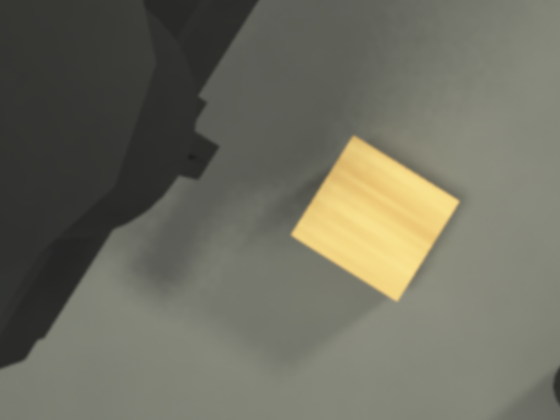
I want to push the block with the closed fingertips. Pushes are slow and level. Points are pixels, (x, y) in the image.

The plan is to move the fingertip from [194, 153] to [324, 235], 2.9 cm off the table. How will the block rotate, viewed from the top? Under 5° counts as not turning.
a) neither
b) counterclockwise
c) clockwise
b
